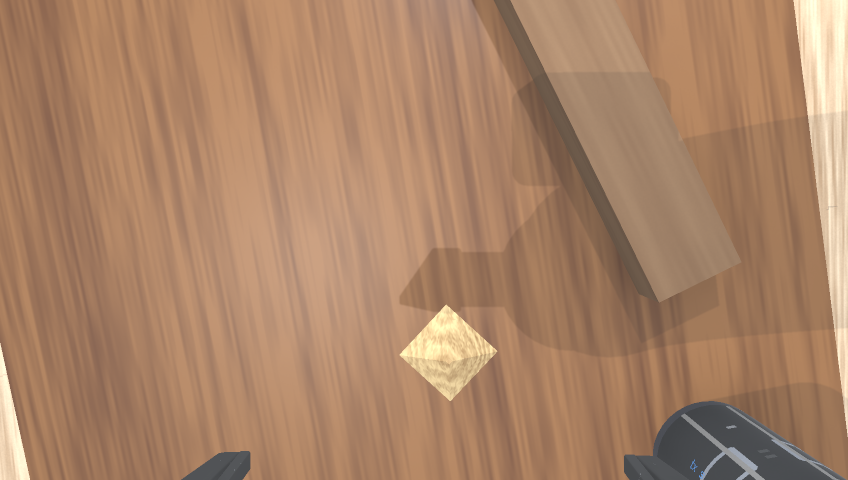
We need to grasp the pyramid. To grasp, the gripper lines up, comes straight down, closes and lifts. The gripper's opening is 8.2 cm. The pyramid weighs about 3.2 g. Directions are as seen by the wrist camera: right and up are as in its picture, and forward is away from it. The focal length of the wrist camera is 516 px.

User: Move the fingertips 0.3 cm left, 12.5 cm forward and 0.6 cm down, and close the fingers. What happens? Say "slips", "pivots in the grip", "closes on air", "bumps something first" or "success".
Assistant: slips

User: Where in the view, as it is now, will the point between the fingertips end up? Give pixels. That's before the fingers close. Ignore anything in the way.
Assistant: (422, 358)

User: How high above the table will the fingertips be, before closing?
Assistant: 0.9 cm

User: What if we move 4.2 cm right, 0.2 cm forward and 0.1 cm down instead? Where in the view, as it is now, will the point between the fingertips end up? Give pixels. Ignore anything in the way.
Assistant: (624, 460)

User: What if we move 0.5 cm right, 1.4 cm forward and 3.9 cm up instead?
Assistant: (453, 280)
